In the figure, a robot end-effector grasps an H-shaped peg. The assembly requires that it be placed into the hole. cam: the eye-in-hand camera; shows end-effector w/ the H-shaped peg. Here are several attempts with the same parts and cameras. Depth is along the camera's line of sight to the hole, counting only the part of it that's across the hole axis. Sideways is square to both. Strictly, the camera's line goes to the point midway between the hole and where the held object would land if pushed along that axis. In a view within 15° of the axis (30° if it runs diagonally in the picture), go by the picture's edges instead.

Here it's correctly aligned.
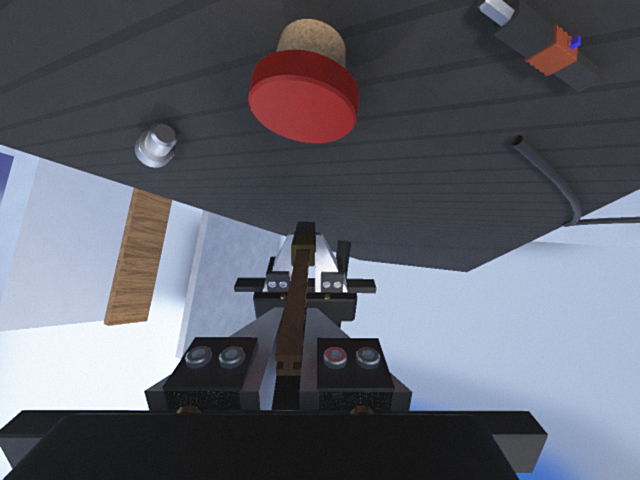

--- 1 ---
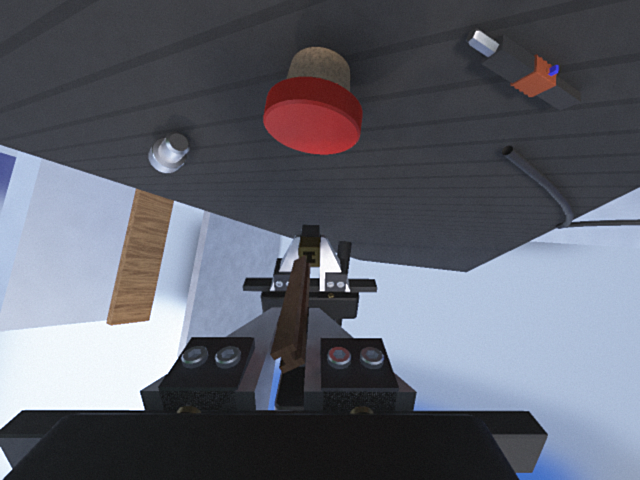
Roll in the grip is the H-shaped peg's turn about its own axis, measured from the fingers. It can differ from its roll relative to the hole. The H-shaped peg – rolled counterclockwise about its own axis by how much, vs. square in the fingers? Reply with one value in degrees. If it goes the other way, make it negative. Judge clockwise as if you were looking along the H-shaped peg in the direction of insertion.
28
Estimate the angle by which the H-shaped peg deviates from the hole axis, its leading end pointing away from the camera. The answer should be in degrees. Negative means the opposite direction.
4
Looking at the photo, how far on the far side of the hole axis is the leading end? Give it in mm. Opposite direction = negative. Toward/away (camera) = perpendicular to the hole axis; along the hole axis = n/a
-0.7

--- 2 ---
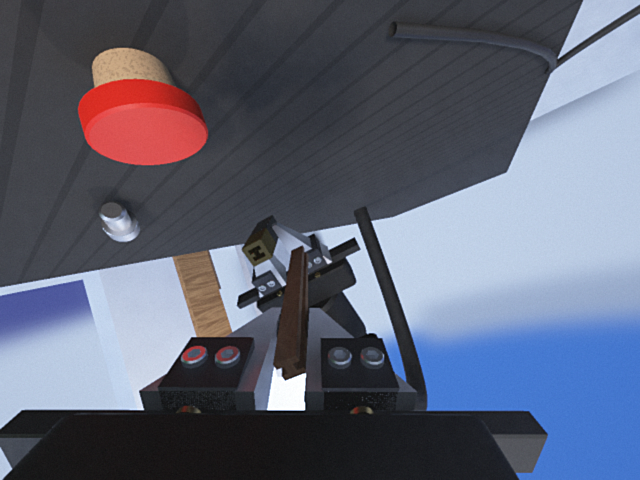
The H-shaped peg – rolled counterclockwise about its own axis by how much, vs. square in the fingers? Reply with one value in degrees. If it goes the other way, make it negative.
26
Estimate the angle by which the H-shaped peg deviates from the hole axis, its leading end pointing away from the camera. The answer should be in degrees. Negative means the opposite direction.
0
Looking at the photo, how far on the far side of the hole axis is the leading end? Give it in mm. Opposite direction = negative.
-10.1

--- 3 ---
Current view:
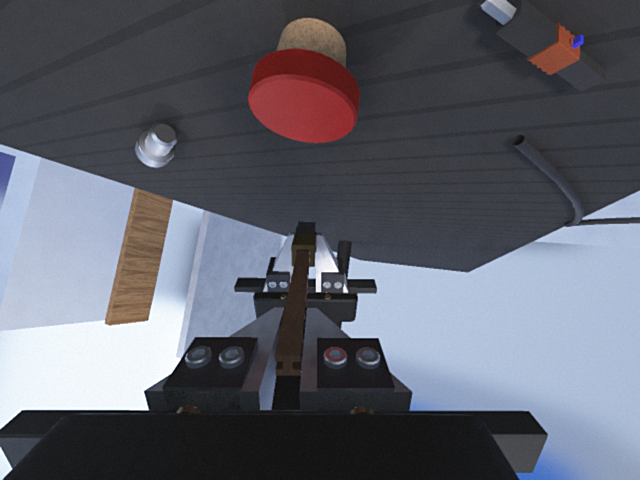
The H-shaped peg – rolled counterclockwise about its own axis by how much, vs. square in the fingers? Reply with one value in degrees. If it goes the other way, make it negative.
0
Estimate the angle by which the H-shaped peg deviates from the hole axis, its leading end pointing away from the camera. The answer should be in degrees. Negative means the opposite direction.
0
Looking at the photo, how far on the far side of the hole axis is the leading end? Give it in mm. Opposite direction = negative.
0.0

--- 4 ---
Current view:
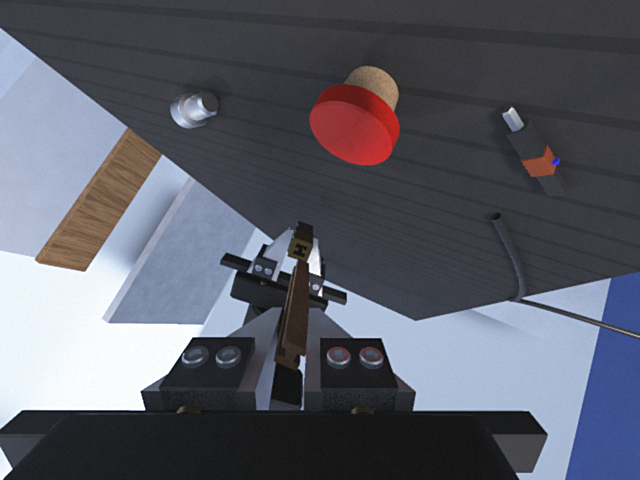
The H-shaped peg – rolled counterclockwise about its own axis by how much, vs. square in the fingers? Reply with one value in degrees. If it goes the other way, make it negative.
-27
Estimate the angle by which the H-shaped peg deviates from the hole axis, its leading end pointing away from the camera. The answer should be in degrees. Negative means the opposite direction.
4
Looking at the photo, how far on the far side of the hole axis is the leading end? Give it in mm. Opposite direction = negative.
3.5

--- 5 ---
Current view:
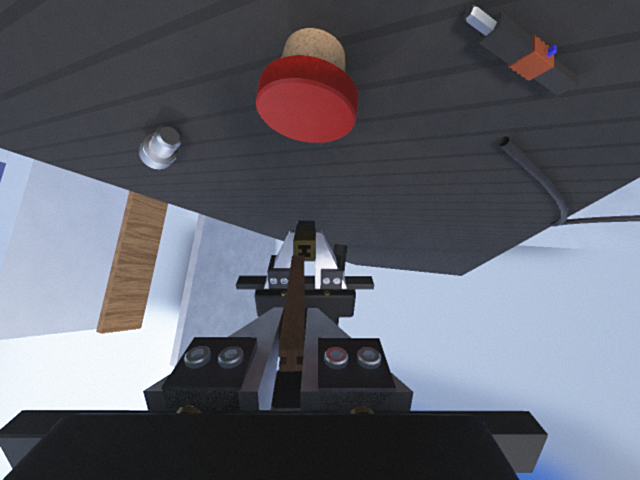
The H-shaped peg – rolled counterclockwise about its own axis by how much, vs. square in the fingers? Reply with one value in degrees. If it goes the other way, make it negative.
0
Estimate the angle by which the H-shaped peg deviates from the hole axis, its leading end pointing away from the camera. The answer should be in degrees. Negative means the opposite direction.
2
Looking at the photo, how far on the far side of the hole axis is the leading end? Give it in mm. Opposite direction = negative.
3.9

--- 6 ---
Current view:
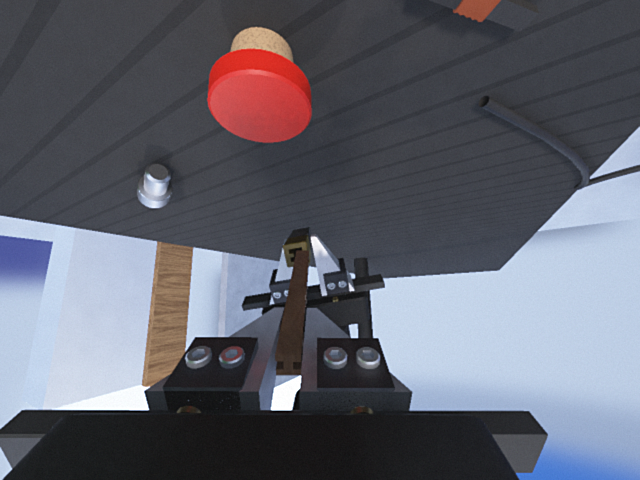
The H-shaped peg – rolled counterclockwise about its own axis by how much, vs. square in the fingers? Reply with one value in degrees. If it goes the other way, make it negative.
0
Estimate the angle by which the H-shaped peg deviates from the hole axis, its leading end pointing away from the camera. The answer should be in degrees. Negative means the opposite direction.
-6

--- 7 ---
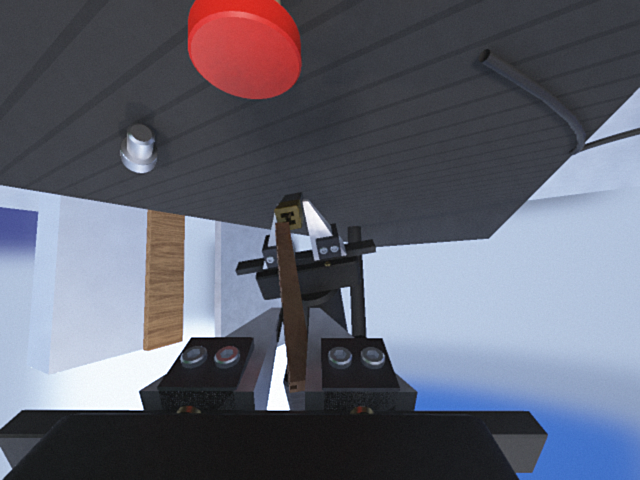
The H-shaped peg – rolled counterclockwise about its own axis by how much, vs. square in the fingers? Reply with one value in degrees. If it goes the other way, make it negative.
-5
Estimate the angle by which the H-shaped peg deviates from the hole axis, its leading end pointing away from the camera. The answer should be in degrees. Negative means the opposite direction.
-15
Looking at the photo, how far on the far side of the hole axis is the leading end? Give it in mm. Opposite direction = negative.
2.8
